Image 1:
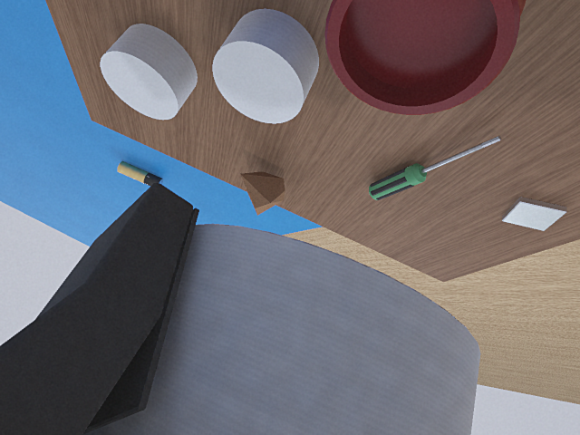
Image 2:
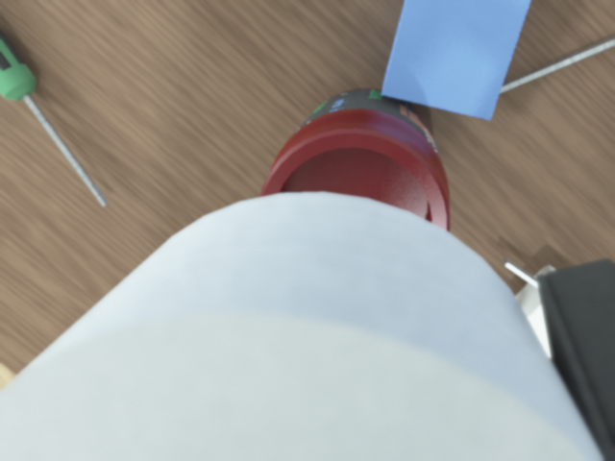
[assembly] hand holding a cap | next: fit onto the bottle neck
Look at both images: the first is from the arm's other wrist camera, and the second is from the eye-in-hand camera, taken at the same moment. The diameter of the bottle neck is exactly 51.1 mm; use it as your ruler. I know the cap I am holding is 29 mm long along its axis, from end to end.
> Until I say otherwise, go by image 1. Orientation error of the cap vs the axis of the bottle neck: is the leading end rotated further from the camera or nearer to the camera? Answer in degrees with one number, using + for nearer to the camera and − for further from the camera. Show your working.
Leading end at (310, 306)
20 mm back along its center line: (268, 423)
If it were straight, that would be at (272, 425)
The difference has a component of 0.0 px further from the camera
At about 0.46 px/mm, that's 0.0 / 0.46 = 0.0 mm
Its tail end leans asin(0.0 / 20) = 0° that way
=> 0

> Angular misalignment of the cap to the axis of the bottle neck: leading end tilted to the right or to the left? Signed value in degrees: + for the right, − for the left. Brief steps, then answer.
Leading end at (310, 306)
20 mm back along its center line: (268, 423)
If it were straight, that would be at (272, 425)
The difference has a component of 4.7 px to the left
At about 6.37 px/mm, that's 4.7 / 6.37 = 0.7 mm
Its tail end leans asin(0.7 / 20) = 2° that way, so its leading end points to the right
=> 2

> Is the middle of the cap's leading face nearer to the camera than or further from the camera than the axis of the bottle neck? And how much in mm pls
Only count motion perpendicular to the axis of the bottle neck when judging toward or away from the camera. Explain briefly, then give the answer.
Image 1: leading end at (310, 306), bottle neck at (411, 47)
Image 2: leading end at (316, 402), bottle neck at (350, 225)
Let g be the gap along the axis, d the offset away from image 1's camera, and s the offset to the right in image 1
s ≈ -4.8 mm
In image 1 it looks 44.2 mm out along the axis: 0.55 g + 0.83 d + 0.03 s = 44.2
In image 2 it looks 0.2 mm across the axis (right is positive): -0.96 d - 0.26 s = 0.2
Solving: g = 79.0 mm, d = 1.1 mm
=> further, 1.1 mm
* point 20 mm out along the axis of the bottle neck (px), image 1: (397, 95)
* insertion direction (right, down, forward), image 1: [0.33, -0.83, 0.45]
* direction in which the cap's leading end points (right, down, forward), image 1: [0.37, -0.82, 0.44]
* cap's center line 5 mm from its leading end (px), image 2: (311, 428)
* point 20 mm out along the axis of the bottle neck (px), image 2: (344, 255)
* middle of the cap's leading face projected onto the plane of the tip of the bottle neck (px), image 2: (355, 208)
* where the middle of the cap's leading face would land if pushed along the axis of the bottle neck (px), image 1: (393, 47)

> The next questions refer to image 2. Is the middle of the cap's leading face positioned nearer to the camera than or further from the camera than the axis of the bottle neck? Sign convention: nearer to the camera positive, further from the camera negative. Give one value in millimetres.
4.9

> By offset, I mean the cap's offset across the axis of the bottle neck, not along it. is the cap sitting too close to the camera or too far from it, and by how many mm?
too close to the camera, 4.9 mm
